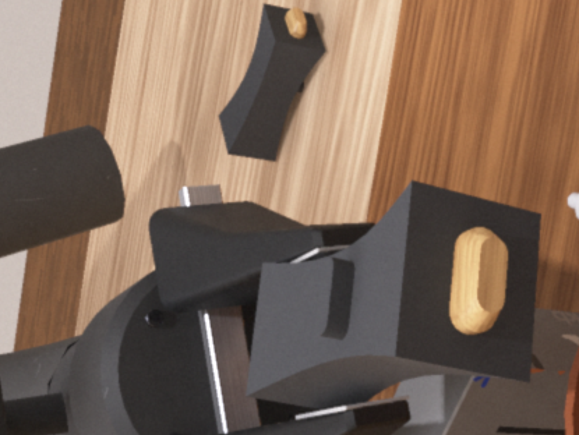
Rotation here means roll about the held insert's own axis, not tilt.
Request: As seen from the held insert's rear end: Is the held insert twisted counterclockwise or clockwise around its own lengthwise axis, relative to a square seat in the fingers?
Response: Counterclockwise
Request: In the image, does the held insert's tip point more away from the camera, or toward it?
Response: Toward
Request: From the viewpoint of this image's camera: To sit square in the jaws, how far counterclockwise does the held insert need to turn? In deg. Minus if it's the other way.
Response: 18
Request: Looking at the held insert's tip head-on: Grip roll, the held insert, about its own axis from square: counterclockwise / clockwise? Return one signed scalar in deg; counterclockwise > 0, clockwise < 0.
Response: -18
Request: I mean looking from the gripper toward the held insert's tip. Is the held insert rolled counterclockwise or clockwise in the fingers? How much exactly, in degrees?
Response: Counterclockwise, 18°
